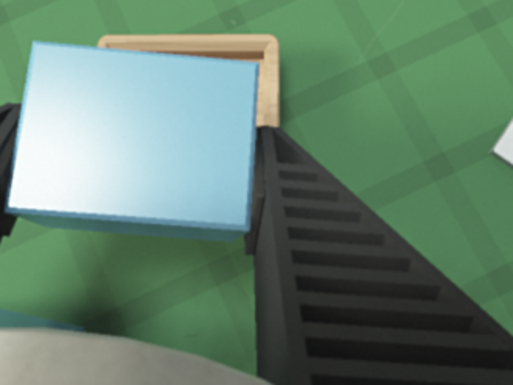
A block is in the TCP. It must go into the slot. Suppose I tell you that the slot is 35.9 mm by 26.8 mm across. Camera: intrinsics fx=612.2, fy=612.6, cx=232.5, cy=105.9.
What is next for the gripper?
Tilt the block's back end 9° to the left, pivoting on its bottom. Twist it 3° anticlockwise, as seen from its back end. Shift the block 4.6 mm to the right and 17.6 mm toward the top of the picture. Then push it straight in.
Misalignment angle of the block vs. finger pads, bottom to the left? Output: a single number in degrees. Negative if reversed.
0
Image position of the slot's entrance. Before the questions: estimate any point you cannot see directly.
[184, 103]
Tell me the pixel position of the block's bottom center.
[148, 167]
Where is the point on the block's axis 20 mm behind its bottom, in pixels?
[142, 147]
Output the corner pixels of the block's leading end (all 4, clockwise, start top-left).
[71, 100], [237, 115], [228, 237], [52, 224]
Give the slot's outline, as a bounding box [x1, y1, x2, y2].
[102, 48, 263, 162]
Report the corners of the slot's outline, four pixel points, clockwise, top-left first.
[111, 48], [263, 48], [262, 162], [102, 160]
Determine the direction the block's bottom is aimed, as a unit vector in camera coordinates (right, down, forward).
[-0.08, 0.27, 0.96]
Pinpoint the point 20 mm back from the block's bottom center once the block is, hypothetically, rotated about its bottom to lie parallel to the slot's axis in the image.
[124, 146]
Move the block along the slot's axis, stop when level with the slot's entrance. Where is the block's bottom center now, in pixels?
[161, 180]
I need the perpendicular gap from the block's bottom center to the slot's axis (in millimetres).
18.2
